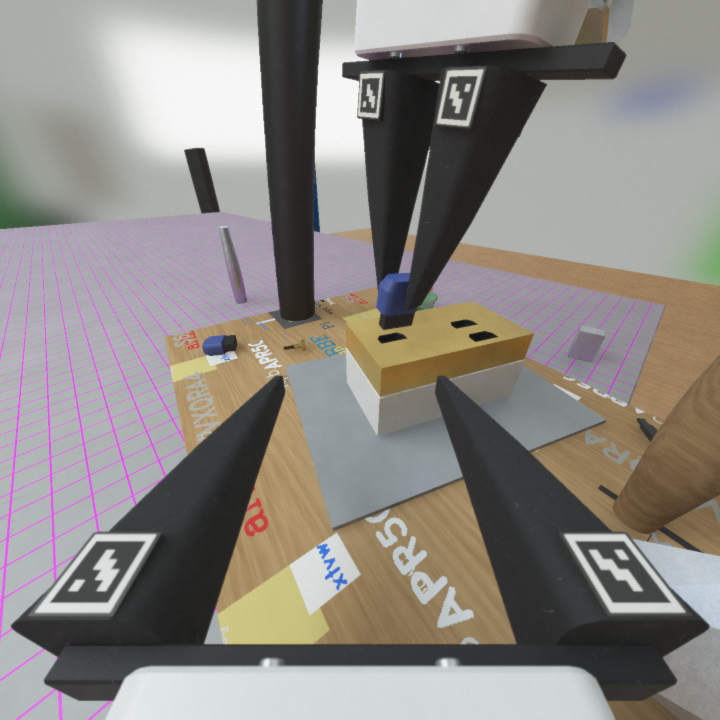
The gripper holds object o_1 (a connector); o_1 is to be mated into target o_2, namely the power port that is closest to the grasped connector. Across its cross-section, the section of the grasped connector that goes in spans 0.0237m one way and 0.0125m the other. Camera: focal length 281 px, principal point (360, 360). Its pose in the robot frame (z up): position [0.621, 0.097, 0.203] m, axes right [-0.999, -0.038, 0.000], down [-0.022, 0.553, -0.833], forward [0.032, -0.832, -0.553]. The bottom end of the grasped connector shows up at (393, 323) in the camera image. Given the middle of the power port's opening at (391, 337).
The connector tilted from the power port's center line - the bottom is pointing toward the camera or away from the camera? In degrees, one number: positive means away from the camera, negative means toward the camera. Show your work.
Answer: Bottom at (393, 323)
30 mm back along its center line: (401, 285)
If it were straight, that would be at (396, 283)
The difference has a component of 1.3 px toward the camera
At about 0.49 px/mm, that's 1.3 / 0.49 = 2.7 mm
Its rear end leans asin(2.7 / 30) = 5° that way, so its bottom points away from the camera
So: 5
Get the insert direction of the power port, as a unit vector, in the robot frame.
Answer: [0.00, 0.00, -1.00]
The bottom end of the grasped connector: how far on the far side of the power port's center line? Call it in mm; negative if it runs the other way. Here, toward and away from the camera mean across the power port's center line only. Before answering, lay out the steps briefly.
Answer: Bottom at (393, 323), power port at (391, 337)
Gap along the axis ≈ 21.8 mm
Pushed straight in, it lands at (391, 348)
Its miss has a component of 11.4 px toward the camera
Scale that way ≈ 0.62 px/mm
Offset = 11.4 / 0.62 = 18.4 mm
So: -18.4
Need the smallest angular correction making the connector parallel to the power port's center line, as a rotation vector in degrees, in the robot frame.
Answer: [6, 6, 0]
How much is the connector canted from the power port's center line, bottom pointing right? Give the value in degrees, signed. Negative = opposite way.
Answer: -6
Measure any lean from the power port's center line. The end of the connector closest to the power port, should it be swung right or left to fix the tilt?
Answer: It should be swung right.
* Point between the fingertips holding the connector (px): (398, 300)
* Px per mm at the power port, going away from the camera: 0.6
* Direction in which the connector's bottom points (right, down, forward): [-0.10, 0.77, 0.64]
